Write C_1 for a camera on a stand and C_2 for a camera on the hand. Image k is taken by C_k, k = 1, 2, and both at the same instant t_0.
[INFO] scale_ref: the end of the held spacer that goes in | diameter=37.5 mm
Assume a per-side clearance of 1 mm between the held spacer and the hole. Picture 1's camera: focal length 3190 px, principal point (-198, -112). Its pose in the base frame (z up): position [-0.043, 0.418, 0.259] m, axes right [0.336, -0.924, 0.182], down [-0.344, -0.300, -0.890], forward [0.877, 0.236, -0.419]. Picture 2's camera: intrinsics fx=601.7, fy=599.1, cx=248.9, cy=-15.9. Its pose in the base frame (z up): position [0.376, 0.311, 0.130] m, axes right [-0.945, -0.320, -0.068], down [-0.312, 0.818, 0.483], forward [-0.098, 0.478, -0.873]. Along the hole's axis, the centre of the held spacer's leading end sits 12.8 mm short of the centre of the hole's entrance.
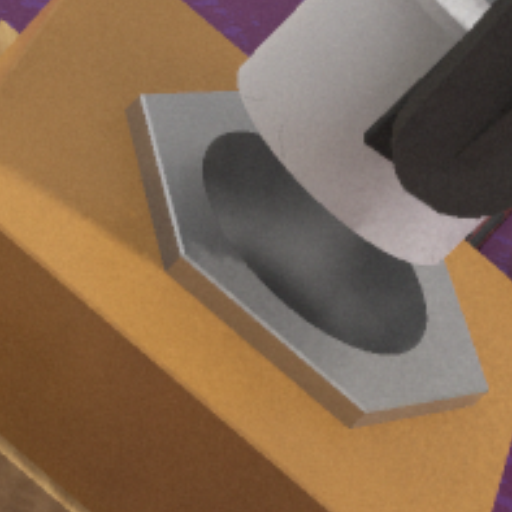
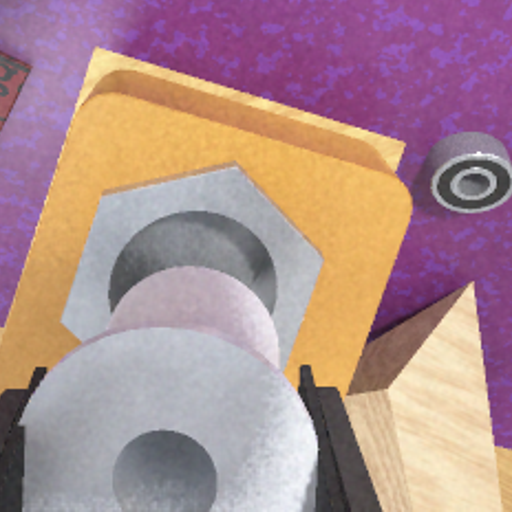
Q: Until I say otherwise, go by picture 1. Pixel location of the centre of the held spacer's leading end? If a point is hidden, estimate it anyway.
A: (342, 160)
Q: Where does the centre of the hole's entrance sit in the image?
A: (315, 240)
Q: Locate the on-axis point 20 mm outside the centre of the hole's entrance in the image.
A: (408, 148)
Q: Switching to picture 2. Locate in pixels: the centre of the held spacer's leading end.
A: (191, 351)
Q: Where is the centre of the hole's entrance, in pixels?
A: (193, 291)
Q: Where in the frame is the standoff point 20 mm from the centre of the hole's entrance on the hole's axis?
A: (191, 350)
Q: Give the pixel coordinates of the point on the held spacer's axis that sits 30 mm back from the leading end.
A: (167, 469)
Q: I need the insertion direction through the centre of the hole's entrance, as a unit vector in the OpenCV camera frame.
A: [-0.07, -0.09, 0.99]
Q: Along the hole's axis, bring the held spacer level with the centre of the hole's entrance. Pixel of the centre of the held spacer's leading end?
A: (192, 314)
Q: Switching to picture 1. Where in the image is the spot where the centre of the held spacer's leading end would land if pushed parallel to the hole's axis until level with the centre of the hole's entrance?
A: (283, 219)
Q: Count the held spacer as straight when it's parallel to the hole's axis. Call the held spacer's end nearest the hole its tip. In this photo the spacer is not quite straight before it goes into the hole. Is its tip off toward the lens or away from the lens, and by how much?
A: Toward the lens, 7°
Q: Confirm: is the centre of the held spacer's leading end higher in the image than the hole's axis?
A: yes
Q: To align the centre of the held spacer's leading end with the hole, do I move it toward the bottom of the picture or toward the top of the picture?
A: down
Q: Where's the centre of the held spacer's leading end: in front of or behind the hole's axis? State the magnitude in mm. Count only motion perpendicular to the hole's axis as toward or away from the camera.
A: in front, 2.4 mm
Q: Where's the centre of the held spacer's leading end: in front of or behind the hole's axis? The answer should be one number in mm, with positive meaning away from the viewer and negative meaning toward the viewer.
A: -2.4
